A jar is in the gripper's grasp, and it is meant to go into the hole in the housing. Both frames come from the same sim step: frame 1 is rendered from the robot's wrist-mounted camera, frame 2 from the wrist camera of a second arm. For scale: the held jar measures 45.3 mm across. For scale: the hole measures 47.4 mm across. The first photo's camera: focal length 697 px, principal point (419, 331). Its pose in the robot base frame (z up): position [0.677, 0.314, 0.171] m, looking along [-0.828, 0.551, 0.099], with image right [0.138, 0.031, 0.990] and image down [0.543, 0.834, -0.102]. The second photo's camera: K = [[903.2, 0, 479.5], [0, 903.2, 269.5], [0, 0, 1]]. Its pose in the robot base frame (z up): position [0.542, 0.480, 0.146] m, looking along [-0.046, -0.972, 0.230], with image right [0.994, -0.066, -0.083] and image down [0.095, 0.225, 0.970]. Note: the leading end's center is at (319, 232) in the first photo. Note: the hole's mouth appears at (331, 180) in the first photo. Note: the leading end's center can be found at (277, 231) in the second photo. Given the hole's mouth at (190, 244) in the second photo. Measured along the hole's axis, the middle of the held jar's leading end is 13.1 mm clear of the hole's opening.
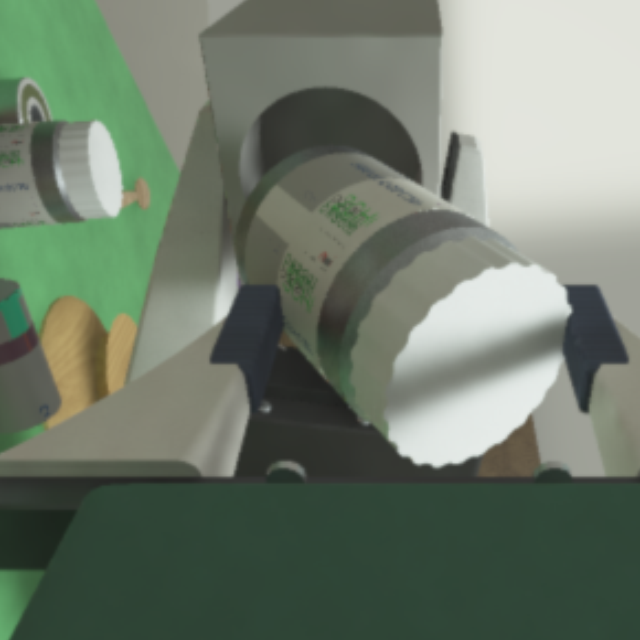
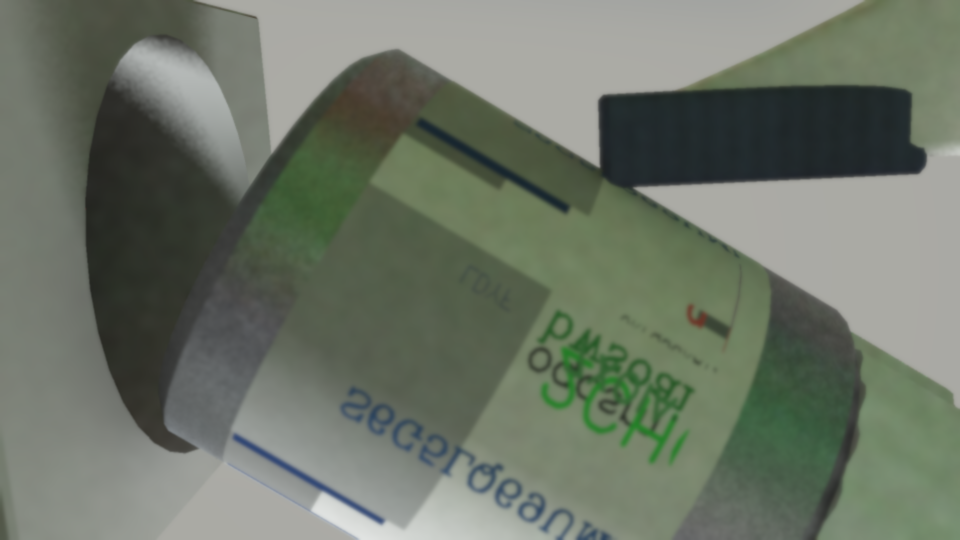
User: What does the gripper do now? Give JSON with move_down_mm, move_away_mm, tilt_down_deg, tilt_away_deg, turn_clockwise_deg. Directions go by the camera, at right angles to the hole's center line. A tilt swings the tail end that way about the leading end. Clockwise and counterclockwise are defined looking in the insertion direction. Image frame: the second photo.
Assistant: {"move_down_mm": 1.1, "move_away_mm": 8.8, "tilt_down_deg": -33, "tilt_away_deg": -4, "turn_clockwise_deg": 0}
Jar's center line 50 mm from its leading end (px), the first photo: (431, 326)
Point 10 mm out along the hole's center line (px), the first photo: (327, 195)
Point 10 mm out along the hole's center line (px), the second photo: (274, 241)
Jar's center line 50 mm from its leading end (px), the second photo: (685, 470)
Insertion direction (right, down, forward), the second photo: [-1.00, 0.04, 0.08]
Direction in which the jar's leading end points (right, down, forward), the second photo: [-0.86, -0.51, -0.03]
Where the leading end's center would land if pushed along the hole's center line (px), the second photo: (156, 236)
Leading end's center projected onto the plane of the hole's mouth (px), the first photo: (324, 211)
